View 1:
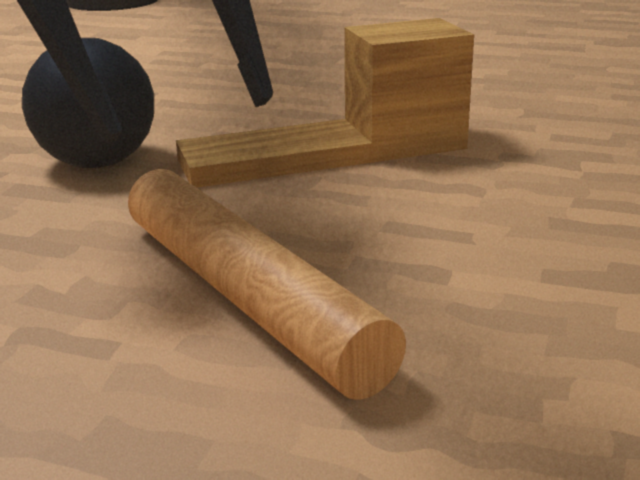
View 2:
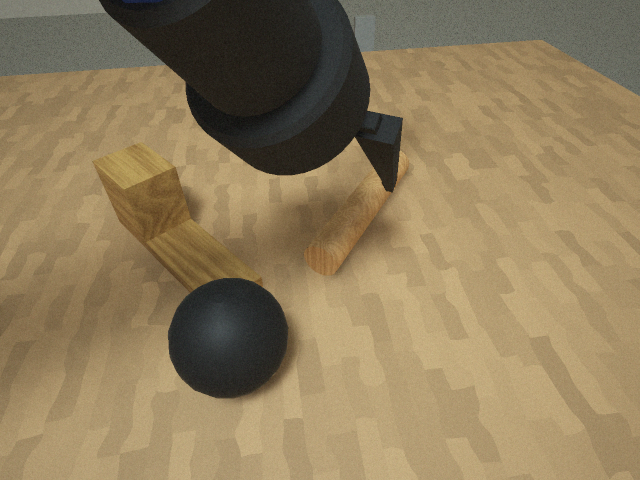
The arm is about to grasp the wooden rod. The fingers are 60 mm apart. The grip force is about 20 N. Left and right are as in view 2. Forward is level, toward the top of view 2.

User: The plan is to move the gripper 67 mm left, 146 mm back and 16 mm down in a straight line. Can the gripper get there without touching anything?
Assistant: No.
